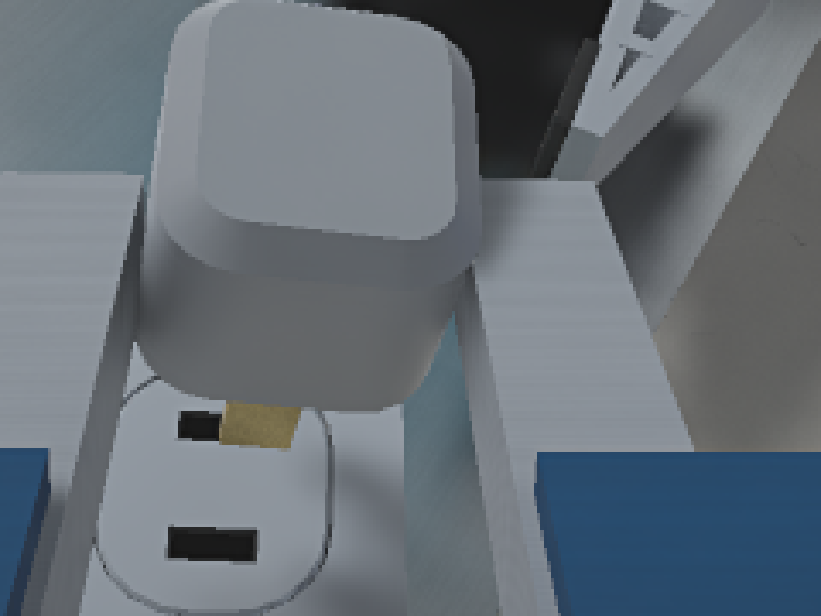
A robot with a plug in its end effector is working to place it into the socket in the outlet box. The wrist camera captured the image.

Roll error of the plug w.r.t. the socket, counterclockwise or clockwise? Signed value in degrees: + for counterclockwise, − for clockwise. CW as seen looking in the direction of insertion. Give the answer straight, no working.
1
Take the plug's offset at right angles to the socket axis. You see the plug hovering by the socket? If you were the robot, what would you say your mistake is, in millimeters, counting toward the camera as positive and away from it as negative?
-4 mm
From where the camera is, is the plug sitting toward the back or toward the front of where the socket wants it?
back
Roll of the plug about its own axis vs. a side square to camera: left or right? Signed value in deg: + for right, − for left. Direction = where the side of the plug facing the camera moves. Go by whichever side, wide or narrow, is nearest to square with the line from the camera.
11
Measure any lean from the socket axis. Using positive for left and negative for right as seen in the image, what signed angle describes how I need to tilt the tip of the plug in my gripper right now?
-5°
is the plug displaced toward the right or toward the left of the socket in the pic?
toward the right
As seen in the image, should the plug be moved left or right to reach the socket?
Left
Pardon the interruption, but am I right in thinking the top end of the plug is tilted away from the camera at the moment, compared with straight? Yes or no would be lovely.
No
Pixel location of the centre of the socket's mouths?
(216, 483)
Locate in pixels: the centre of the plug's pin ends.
(256, 378)
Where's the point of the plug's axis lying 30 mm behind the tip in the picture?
(311, 180)
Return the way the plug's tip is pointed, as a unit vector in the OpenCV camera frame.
[-0.21, 0.66, 0.72]
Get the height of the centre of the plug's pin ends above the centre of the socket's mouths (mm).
11 mm
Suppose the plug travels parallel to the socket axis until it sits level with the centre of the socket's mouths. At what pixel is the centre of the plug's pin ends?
(250, 448)
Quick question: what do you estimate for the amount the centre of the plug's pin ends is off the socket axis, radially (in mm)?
5 mm
